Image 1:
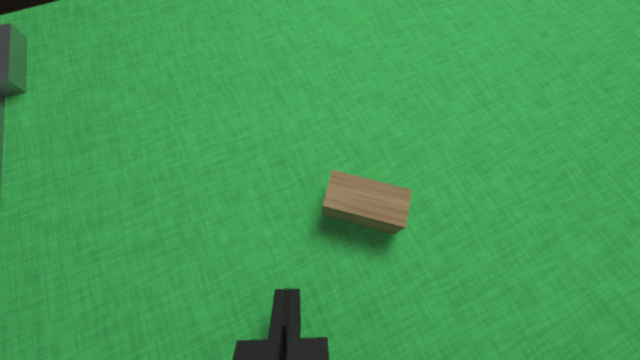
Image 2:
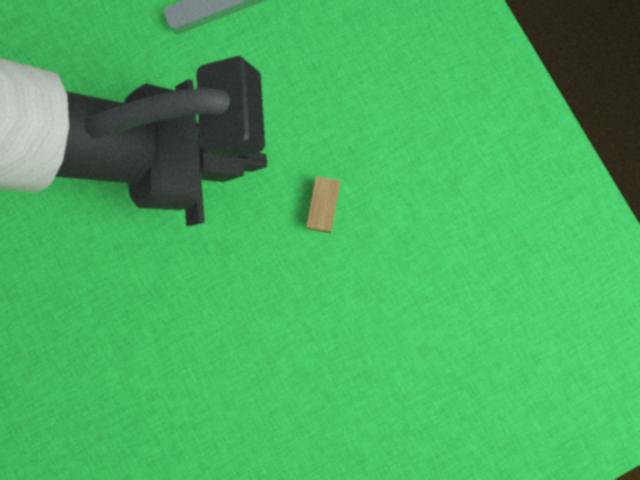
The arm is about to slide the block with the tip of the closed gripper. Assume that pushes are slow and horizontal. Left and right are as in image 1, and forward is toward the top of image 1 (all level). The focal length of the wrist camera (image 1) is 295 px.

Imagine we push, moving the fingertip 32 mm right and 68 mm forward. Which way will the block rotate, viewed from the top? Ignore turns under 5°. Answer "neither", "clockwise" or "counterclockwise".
clockwise
